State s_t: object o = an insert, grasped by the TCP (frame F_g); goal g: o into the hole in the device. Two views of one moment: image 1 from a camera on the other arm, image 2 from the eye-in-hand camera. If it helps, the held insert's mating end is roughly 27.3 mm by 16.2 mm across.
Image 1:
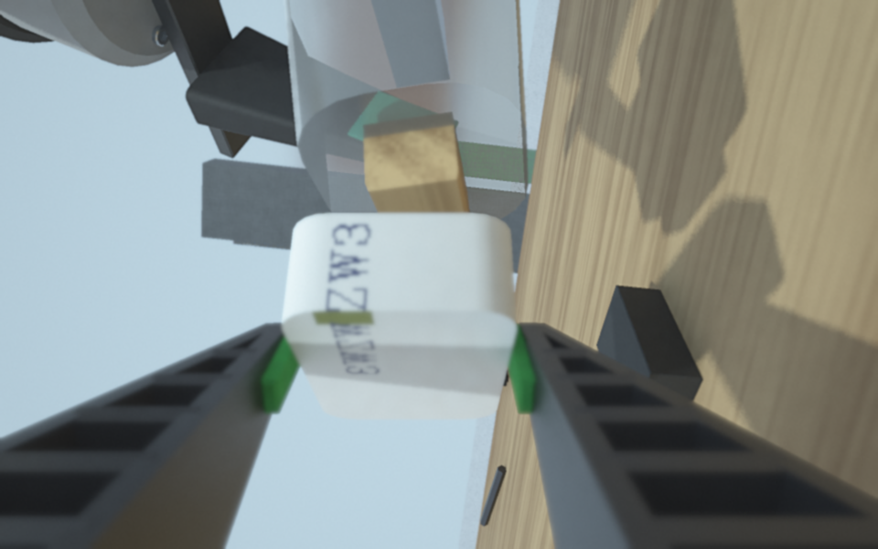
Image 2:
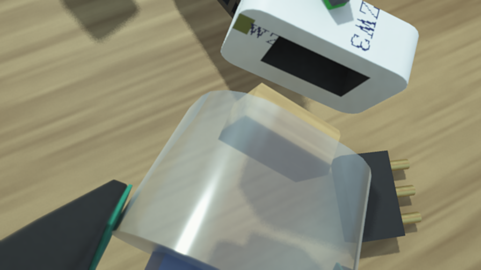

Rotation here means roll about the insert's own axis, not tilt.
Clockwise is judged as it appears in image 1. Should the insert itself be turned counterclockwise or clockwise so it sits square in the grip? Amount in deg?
clockwise, 8°
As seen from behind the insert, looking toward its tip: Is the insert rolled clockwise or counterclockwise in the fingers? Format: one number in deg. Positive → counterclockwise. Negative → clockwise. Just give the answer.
-8
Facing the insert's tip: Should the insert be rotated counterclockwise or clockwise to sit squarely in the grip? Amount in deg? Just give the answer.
clockwise, 8°
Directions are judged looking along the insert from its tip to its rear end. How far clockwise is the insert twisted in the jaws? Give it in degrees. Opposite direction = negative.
-8
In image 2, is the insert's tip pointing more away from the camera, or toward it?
away
